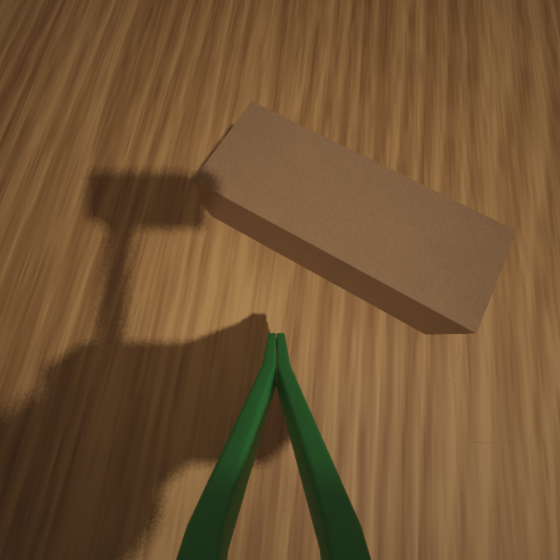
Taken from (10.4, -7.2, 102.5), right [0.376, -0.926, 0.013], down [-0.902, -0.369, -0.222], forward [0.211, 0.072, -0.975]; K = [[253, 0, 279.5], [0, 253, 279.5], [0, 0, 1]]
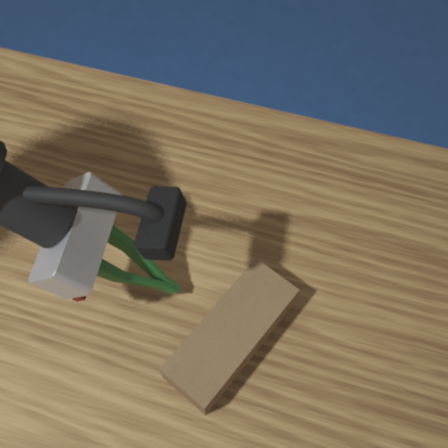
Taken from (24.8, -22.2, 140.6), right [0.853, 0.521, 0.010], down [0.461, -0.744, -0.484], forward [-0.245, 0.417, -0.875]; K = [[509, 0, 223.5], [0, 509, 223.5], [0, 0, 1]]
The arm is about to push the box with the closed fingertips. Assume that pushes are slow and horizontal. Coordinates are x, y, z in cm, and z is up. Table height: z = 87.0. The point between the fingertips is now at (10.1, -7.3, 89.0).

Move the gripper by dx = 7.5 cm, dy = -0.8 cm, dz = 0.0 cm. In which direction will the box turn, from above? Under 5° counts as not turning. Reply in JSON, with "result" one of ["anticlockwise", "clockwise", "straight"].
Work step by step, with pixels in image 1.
The push goes from (276, 344) to (338, 225).
In image 1, it goes mostly up.
The center of mass is at (342, 222).
The push's line passes through the center of mass.
Pushing up, through the center of mass, slides it with almost no turn.
Answer: {"result": "straight"}
